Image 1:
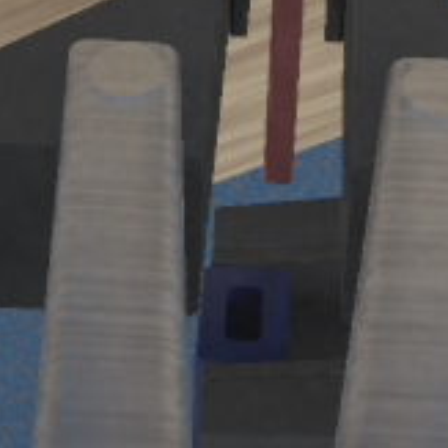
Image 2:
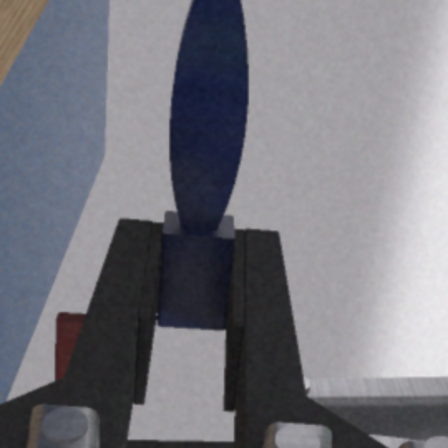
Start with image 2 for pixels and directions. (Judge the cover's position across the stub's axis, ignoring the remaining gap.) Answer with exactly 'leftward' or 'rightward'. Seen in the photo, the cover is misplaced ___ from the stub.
rightward

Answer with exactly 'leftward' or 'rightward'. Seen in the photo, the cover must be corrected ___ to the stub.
leftward

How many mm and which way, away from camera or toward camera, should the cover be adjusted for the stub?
1 mm toward the camera.

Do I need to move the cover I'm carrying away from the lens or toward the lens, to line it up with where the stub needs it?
I need to move it toward the lens.

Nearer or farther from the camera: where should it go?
nearer
